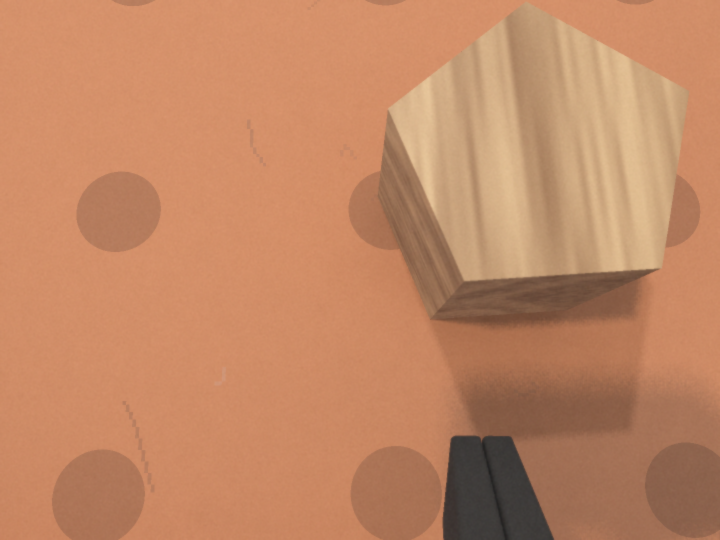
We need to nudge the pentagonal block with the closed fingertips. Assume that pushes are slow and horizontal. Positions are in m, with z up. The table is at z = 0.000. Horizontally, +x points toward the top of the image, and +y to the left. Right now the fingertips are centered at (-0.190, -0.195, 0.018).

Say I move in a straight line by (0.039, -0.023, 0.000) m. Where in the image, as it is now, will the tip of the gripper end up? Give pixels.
(593, 255)

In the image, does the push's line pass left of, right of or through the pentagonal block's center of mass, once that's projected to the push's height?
Right of it

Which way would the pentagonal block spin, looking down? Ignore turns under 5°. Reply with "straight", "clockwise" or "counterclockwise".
counterclockwise

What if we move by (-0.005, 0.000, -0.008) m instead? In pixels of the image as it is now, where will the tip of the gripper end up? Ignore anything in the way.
(468, 505)

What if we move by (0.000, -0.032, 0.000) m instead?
(666, 481)

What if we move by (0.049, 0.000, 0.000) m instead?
(465, 204)

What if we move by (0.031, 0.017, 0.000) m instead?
(373, 299)
